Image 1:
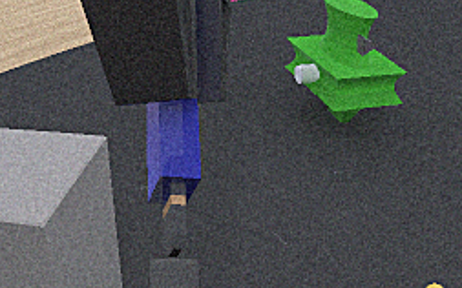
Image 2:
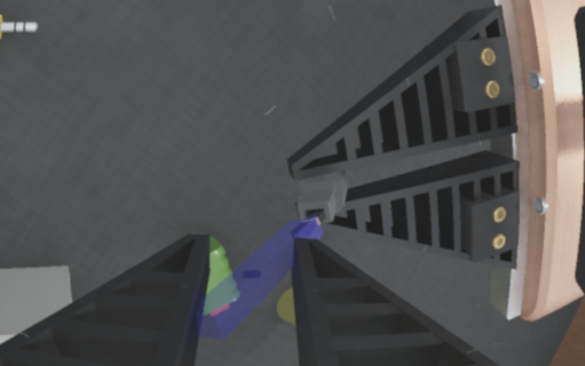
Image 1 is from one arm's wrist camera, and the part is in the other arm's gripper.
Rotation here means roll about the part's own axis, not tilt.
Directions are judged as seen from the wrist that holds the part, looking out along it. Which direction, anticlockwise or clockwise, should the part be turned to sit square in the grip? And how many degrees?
clockwise, 30 degrees
